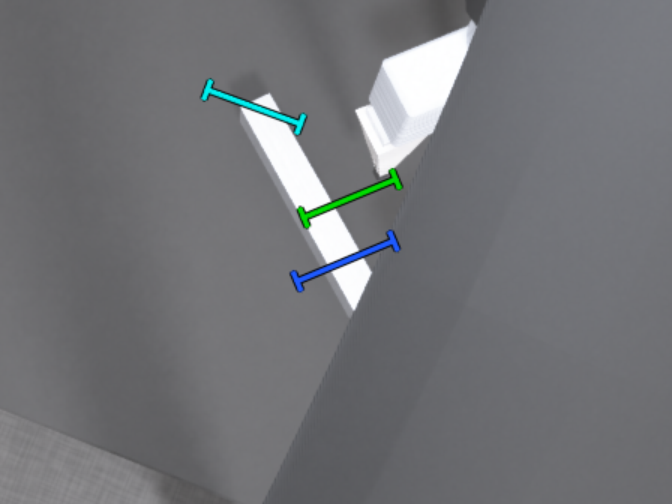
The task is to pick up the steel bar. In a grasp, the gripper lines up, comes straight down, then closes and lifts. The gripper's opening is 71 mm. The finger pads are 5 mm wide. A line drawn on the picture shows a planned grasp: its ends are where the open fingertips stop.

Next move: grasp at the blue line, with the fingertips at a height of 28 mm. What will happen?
The fingers miss it, and close on air.
